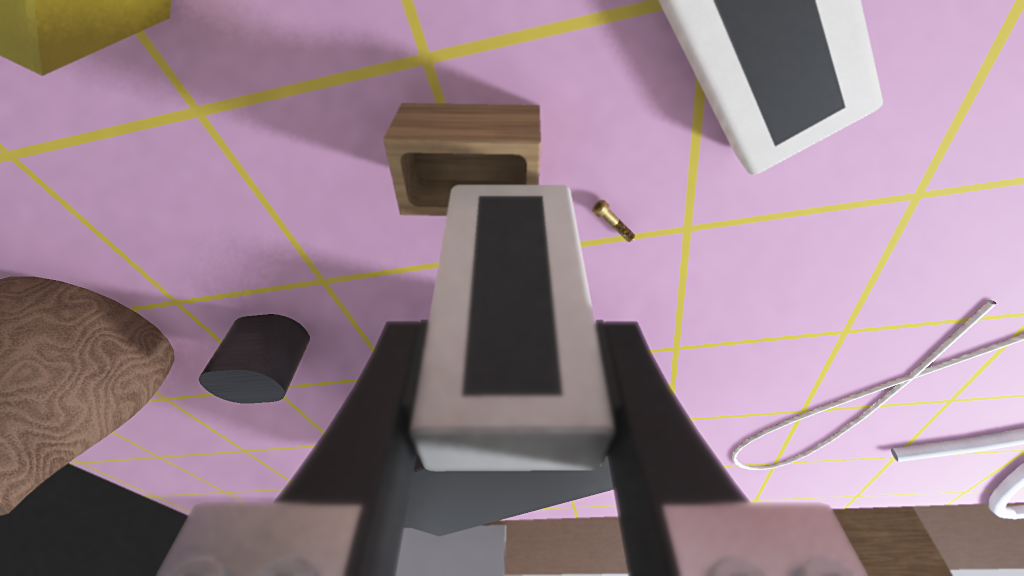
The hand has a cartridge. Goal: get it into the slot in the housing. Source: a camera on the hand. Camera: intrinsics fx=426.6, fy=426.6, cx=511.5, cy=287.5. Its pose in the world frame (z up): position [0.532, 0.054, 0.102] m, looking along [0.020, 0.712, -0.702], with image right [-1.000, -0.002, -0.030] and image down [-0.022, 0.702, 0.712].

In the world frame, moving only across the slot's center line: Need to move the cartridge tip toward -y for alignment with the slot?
yes

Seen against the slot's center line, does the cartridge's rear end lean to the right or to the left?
right

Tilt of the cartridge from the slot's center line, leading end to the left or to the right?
left

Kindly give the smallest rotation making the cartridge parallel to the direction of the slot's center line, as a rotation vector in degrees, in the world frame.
[0, 2, 0]

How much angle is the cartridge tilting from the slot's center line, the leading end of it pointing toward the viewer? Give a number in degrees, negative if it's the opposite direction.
0

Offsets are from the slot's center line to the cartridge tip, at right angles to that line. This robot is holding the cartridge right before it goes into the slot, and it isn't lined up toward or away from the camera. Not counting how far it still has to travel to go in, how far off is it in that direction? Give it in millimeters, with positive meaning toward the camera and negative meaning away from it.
-4.8 mm

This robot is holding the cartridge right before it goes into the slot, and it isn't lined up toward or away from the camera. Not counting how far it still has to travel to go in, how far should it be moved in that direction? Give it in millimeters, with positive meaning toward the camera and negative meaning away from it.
+4.8 mm

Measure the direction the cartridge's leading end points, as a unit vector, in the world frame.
[0.04, 0.00, -1.00]
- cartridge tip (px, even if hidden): (510, 207)
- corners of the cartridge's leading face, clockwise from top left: (453, 186), (567, 185), (562, 228), (458, 228)
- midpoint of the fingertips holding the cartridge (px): (511, 346)
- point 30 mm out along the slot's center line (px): (446, 274)

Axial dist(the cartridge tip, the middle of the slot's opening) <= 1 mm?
yes
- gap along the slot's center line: 0.6 mm
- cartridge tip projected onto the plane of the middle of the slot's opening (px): (510, 206)
